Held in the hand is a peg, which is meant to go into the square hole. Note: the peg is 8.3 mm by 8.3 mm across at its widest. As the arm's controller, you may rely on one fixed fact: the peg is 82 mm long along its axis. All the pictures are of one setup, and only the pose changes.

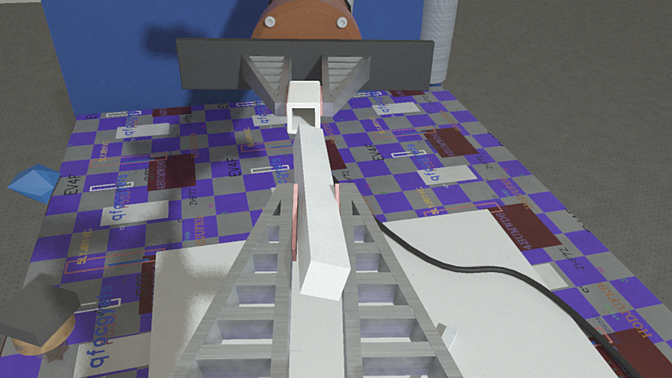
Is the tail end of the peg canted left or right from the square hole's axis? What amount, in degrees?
Right, 3.1 degrees
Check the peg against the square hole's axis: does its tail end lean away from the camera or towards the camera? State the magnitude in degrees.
Towards, 4.1 degrees
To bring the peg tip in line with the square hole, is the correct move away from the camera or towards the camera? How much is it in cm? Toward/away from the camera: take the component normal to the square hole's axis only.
Towards, 0.04 cm
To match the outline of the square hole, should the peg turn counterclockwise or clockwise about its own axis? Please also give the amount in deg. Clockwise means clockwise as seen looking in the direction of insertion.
Counterclockwise, 16.3 degrees
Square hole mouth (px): [303, 119]
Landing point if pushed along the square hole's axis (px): [308, 120]
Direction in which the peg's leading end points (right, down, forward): [-0.09, -0.44, 0.89]

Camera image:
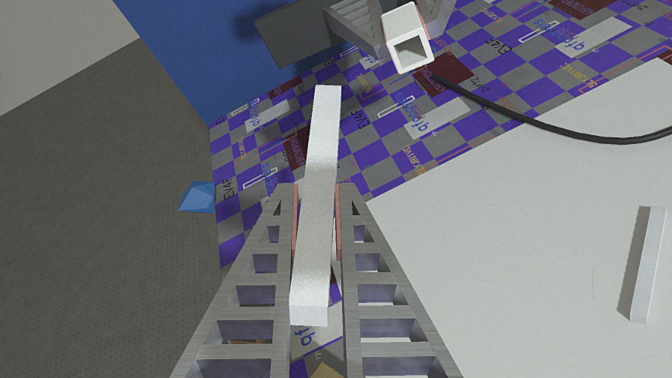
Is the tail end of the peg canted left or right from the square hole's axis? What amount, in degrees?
Left, 3.4 degrees
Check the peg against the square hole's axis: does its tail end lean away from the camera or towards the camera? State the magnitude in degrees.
Away, 7.2 degrees
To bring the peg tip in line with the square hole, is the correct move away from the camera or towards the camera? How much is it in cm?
Towards, 0.99 cm
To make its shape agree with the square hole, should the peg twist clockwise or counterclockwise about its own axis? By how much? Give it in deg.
Counterclockwise, 25.7 degrees
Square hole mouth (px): [410, 52]
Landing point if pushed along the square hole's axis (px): [328, 90]
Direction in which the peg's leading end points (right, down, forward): [0.04, -0.71, 0.70]

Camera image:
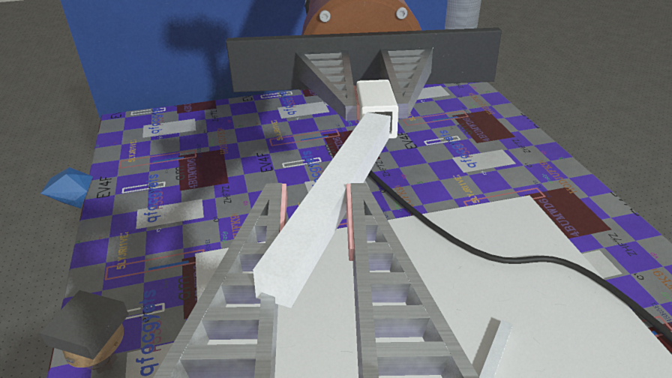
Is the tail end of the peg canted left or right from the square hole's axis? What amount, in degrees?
Left, 21.2 degrees
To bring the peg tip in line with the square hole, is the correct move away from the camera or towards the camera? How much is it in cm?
Away, 0.10 cm
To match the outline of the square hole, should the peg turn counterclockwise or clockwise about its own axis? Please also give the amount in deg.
Counterclockwise, 2.7 degrees
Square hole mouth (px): [379, 123]
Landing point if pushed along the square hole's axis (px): [376, 121]
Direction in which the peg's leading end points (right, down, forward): [0.34, -0.52, 0.79]

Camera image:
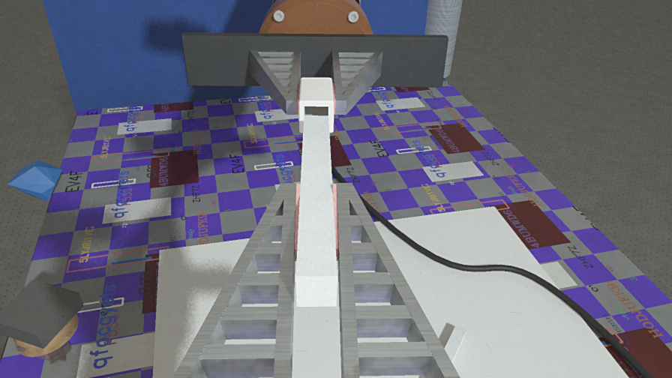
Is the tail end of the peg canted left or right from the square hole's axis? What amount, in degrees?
0.0 degrees
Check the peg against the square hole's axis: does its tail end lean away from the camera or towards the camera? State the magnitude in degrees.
0.0 degrees
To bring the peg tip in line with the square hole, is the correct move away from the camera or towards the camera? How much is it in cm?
0.00 cm
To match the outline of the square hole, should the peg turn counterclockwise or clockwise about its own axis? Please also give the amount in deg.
0.0 degrees
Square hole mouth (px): [316, 117]
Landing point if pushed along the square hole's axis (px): [316, 117]
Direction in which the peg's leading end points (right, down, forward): [-0.03, -0.51, 0.86]

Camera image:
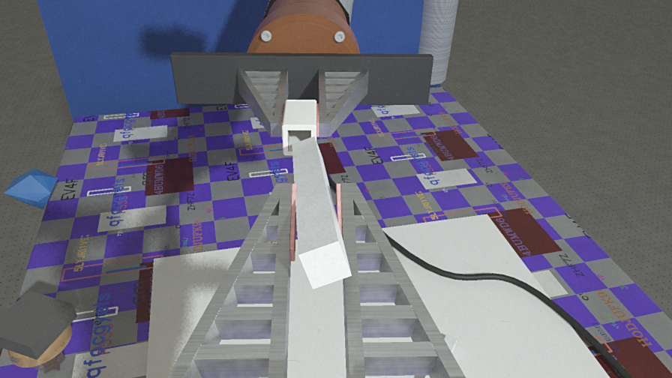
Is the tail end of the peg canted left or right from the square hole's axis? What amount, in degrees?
Right, 2.8 degrees
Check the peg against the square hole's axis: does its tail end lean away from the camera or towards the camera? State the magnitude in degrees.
Towards, 11.0 degrees
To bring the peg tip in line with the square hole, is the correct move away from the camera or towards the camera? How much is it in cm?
Away, 0.05 cm
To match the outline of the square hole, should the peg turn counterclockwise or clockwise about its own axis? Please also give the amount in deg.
Clockwise, 19.2 degrees
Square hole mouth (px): [299, 141]
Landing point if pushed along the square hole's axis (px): [307, 140]
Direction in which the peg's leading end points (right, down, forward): [-0.10, -0.34, 0.93]

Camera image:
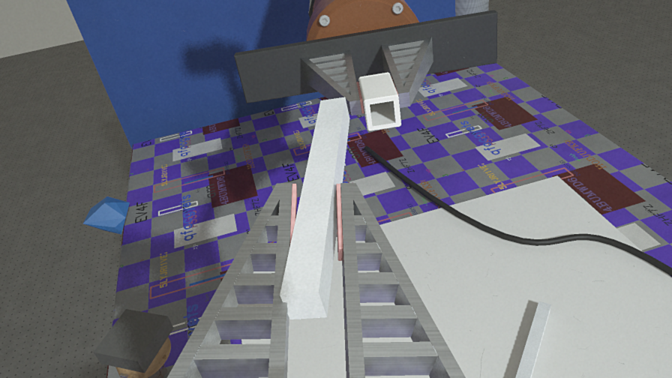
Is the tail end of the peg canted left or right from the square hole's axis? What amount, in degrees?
Left, 8.0 degrees
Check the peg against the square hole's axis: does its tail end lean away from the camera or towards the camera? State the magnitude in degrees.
Away, 6.6 degrees
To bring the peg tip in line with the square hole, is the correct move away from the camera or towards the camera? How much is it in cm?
Away, 0.90 cm
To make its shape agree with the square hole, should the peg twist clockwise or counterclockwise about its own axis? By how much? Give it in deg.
Clockwise, 2.6 degrees
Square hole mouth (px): [382, 113]
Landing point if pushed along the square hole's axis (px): [334, 99]
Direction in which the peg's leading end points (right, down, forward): [0.08, -0.63, 0.77]

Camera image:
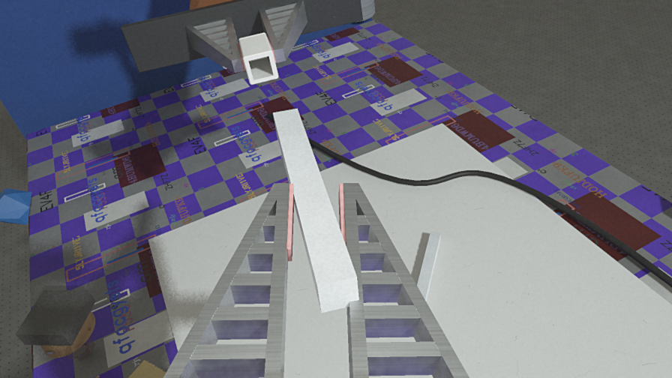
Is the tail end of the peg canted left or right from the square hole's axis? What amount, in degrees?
Left, 0.9 degrees
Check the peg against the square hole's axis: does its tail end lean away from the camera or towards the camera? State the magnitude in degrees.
0.0 degrees
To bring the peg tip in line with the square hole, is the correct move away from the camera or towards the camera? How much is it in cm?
Towards, 0.22 cm
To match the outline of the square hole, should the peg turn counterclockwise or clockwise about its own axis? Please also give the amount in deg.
Counterclockwise, 3.9 degrees
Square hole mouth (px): [261, 68]
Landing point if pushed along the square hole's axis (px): [269, 70]
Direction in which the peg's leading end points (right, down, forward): [-0.21, -0.55, 0.81]

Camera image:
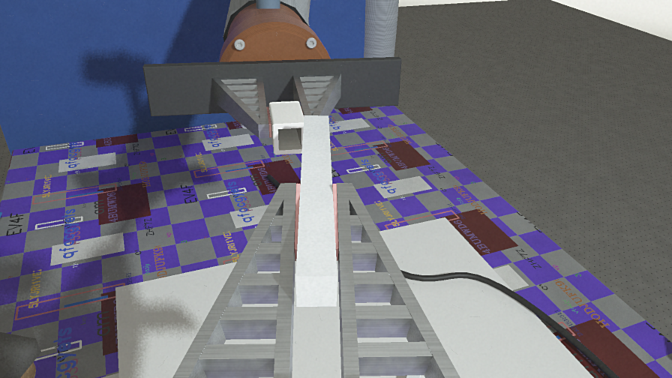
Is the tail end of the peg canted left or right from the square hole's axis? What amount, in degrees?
Left, 8.0 degrees
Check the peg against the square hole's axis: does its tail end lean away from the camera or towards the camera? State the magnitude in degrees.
Away, 0.9 degrees
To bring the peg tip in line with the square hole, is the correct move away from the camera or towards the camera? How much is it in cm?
Away, 0.72 cm
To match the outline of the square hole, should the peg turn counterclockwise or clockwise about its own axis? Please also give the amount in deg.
0.0 degrees
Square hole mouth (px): [290, 139]
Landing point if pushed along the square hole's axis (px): [311, 114]
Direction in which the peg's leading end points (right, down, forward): [-0.03, -0.51, 0.86]
